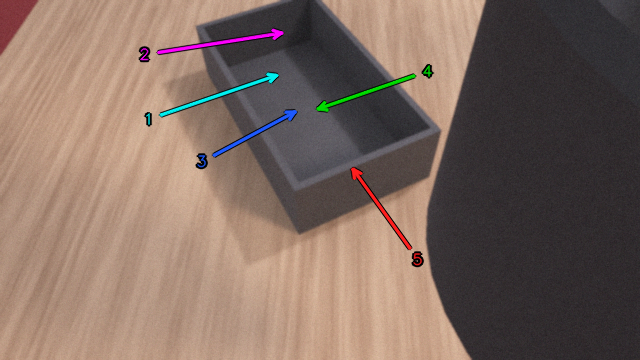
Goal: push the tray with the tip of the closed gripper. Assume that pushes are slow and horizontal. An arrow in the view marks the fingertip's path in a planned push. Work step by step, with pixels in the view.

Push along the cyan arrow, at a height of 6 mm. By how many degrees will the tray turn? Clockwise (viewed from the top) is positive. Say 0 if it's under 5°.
Center of mass: [307, 104]
Path: [161, 114] to [276, 75]
Looking along the push, its line passes 44 mm left of the center of mass.
Pushing on the left turns it clockwise.
Answer: 36
